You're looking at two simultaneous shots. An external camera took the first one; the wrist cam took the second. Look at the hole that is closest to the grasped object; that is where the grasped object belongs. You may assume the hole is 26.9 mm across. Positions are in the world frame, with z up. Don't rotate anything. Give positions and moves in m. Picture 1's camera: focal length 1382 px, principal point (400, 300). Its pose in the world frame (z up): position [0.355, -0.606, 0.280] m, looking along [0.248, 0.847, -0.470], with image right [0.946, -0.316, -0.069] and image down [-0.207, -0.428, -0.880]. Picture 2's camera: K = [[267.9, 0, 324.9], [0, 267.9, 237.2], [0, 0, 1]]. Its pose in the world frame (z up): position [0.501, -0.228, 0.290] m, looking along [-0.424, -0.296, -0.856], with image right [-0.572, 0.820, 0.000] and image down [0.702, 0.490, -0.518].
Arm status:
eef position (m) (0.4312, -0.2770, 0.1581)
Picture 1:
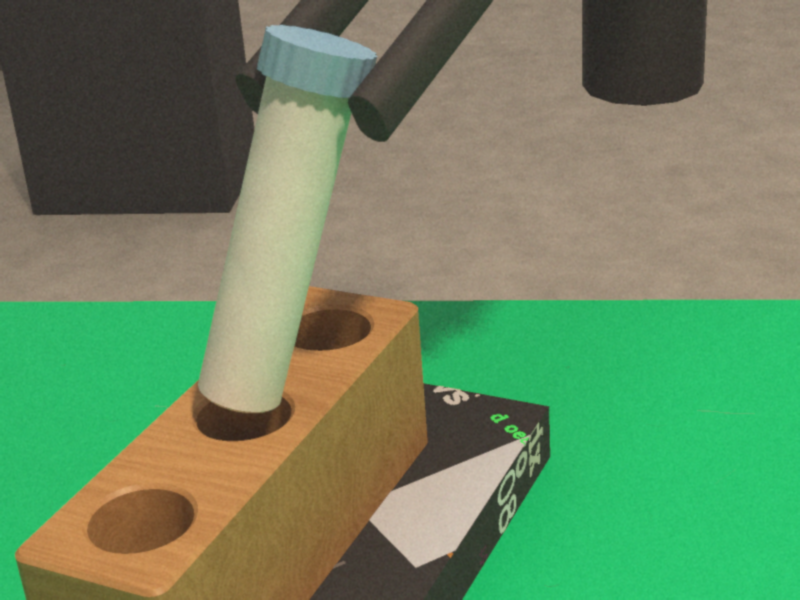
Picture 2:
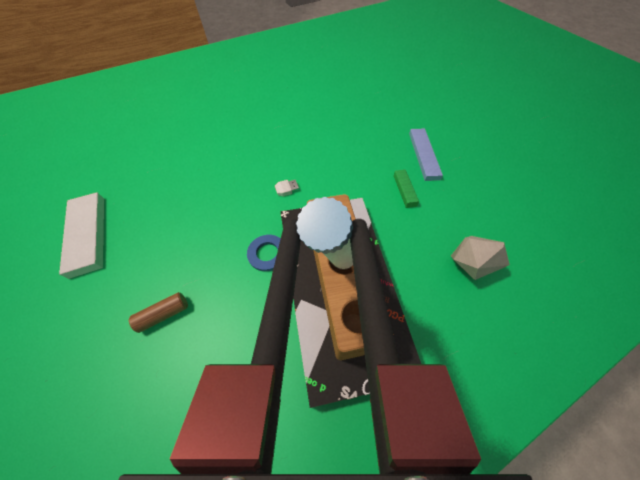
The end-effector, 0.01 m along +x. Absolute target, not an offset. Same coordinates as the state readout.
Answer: (0.4412, -0.2770, 0.1581)
